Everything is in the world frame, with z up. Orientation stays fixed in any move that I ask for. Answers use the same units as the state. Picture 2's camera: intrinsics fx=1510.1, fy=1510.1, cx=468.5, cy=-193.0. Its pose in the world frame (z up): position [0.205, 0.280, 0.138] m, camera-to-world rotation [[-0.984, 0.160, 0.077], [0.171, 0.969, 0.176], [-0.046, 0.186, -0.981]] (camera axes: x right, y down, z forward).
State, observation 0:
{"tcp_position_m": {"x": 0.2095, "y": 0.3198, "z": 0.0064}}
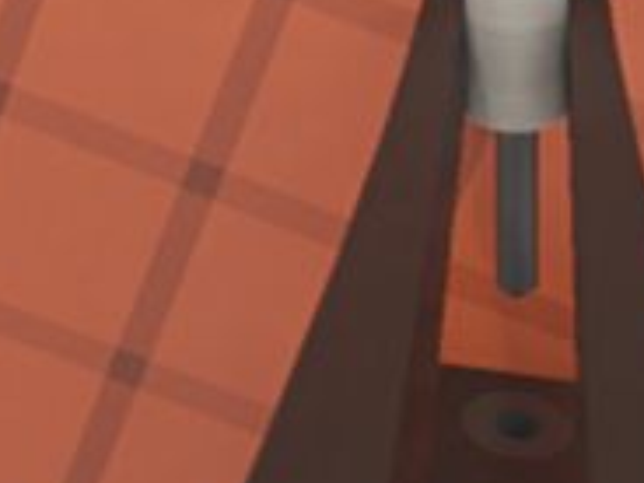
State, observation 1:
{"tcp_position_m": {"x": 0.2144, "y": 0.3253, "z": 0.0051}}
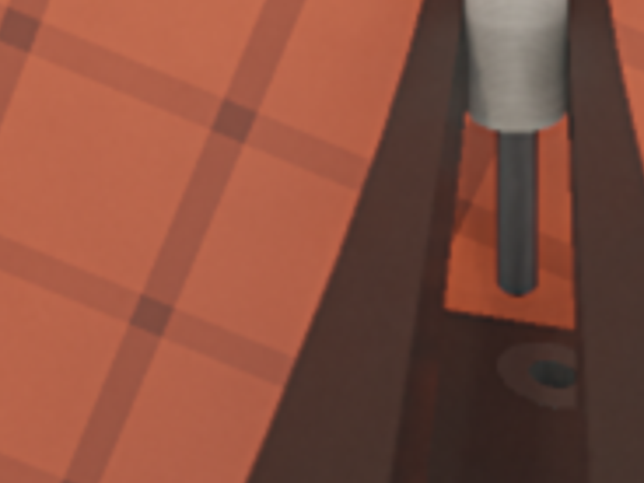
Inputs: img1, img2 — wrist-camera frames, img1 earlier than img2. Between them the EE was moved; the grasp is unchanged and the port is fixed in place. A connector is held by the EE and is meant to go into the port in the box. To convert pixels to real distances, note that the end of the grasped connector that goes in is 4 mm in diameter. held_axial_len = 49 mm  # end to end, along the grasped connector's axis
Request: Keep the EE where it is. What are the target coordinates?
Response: {"x": 0.2144, "y": 0.3253, "z": 0.0051}
